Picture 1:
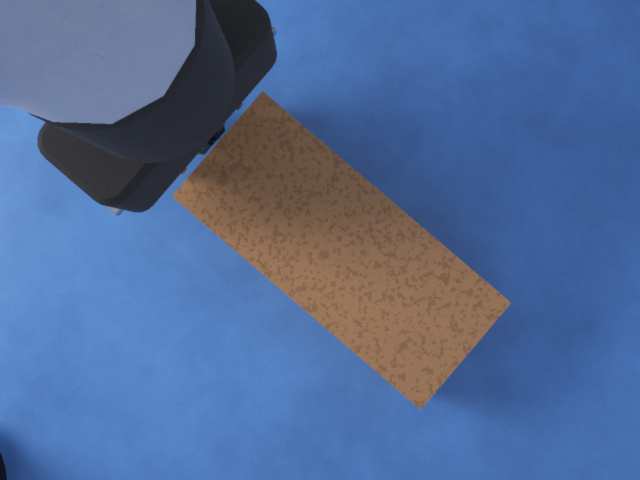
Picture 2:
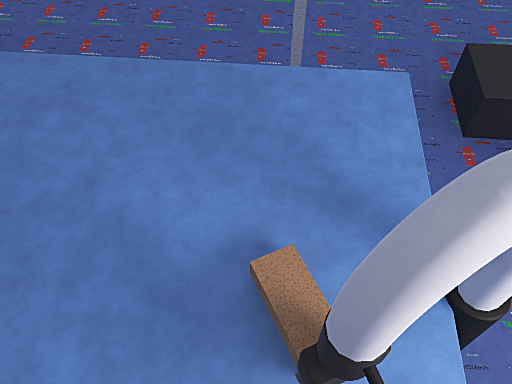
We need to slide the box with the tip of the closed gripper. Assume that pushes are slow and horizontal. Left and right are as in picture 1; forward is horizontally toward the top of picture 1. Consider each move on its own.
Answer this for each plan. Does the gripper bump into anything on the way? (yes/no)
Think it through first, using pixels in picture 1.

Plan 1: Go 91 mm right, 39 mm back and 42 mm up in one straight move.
Path of the gripper's tip: [203, 133] to [370, 194]
Height above the table: 11 mm to 54 mm
After 6 mm, a finger hits the box at [193, 175].
Answer: yes

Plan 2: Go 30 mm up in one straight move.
Path of the gripper's tip: [203, 133] to [192, 122]
Height above the table: 11 mm to 41 mm
Nothing is in the way.
Answer: no

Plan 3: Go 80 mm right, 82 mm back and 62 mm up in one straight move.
Path of the gripper's tip: [203, 133] to [350, 283]
Height above the table: 11 mm to 73 mm
After 6 mm, a finger hits the box at [190, 178].
Answer: yes

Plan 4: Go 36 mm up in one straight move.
Path of the gripper's tip: [203, 133] to [190, 119]
Height above the table: 11 mm to 47 mm
Nothing is in the way.
Answer: no

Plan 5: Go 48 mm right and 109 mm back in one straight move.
Path of the gripper's tip: [203, 133] to [288, 325]
Height above the table: 11 mm to 11 mm
After 6 mm, a finger hits the box at [189, 181].
Answer: yes
